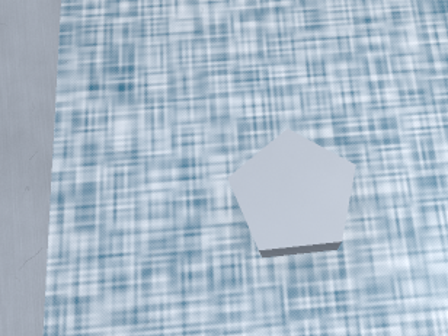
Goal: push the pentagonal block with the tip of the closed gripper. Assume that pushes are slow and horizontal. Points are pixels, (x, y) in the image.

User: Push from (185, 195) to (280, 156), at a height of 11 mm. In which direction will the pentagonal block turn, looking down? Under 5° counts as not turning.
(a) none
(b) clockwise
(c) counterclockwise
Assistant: b
